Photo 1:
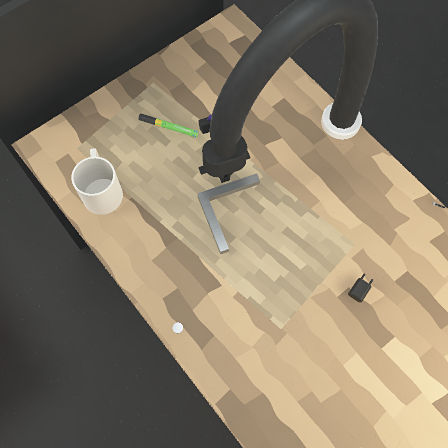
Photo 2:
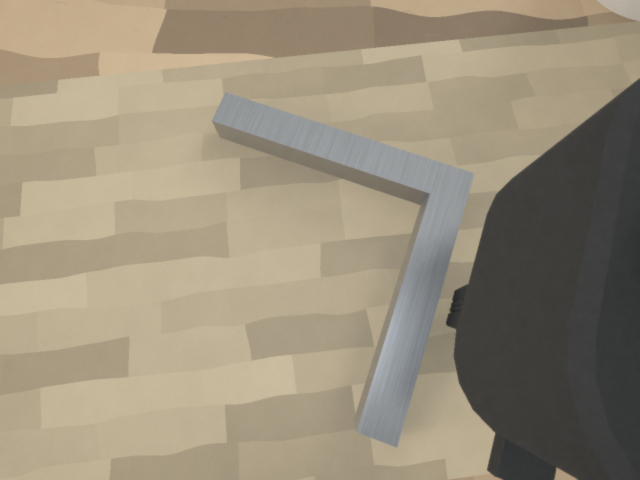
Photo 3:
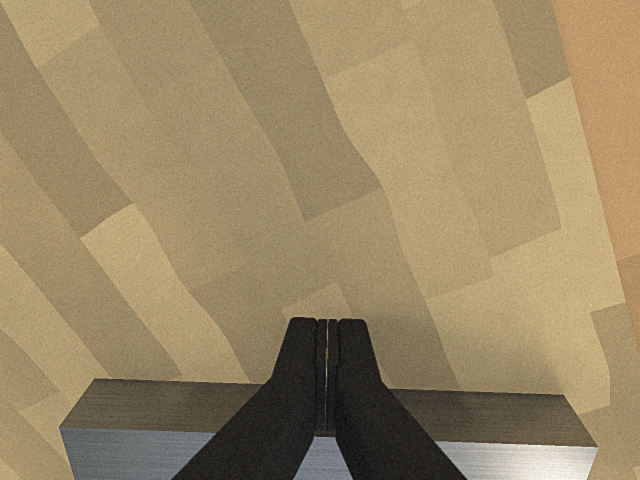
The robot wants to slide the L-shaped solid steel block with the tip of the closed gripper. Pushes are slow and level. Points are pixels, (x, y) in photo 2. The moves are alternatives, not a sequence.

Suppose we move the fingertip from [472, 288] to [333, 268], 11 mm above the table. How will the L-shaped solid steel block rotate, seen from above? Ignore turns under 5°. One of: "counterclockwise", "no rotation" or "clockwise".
clockwise

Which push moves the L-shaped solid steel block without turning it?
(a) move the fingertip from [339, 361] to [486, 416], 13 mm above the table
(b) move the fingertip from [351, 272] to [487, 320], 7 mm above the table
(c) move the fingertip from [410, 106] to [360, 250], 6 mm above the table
(c)

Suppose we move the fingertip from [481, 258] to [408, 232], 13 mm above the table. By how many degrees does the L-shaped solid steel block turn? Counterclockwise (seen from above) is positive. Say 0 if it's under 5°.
0

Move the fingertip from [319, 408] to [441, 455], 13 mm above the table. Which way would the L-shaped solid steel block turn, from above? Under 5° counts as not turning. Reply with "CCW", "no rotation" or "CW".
CCW

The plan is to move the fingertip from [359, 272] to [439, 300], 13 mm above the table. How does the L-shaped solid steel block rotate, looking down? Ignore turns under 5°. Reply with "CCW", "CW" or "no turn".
CCW

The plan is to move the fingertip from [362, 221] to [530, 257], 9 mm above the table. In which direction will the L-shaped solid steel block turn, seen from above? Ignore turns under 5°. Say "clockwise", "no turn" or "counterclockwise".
no turn

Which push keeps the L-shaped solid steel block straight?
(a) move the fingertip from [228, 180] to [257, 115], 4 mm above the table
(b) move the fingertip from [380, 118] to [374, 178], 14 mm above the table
(b)

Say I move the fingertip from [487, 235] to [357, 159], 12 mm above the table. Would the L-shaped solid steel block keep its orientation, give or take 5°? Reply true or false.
false

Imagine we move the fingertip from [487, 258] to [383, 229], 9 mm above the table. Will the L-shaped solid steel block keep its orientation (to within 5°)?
Yes.

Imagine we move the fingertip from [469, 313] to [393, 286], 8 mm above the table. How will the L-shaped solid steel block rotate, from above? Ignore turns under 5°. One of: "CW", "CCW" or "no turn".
CW

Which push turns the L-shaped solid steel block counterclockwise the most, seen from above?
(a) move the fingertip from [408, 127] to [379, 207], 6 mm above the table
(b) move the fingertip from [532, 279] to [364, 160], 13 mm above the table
(b)
